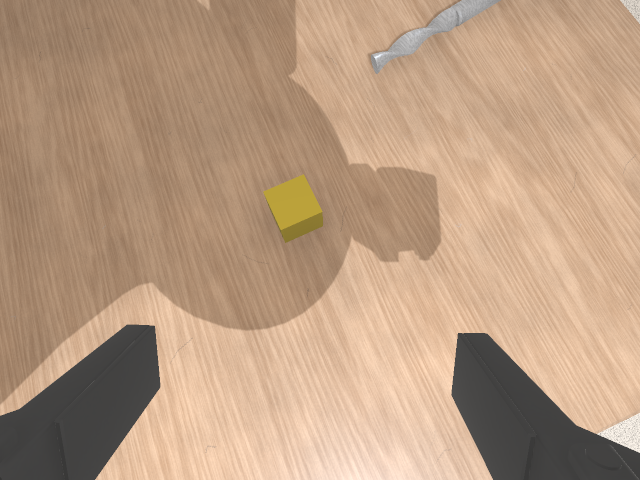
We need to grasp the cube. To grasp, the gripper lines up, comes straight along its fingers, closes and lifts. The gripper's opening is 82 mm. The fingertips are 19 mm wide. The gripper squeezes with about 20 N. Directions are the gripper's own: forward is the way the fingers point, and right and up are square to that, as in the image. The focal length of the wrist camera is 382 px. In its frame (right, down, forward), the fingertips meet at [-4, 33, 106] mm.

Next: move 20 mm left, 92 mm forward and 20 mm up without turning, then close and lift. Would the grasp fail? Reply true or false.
false

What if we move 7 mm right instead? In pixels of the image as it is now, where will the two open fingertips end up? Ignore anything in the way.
[183, 356] and [478, 364]

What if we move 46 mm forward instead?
[208, 295] and [416, 300]
